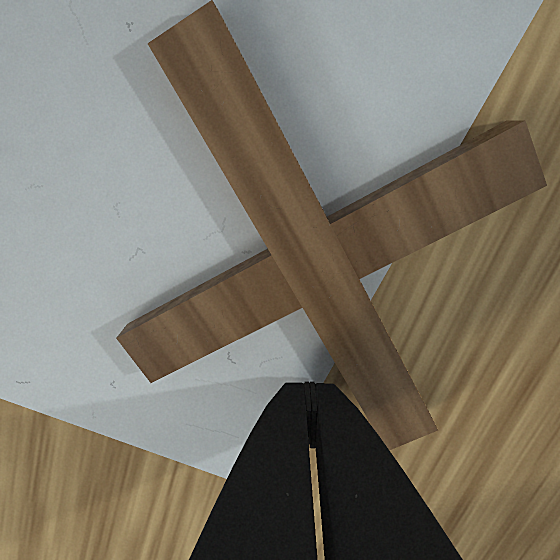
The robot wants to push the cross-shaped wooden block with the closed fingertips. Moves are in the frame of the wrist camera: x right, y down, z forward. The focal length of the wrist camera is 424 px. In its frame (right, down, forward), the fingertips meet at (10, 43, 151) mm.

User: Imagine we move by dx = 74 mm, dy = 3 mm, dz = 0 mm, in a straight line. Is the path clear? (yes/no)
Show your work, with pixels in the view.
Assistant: Path of the gripper's tip: (308, 399) to (515, 408)
Height above the table: 6 mm to 6 mm
After 4 mm, a finger hits the cross-shaped wooden block at (351, 390).
Answer: no

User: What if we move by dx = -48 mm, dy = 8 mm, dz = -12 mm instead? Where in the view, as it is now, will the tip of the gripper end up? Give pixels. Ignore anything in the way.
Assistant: (163, 432)
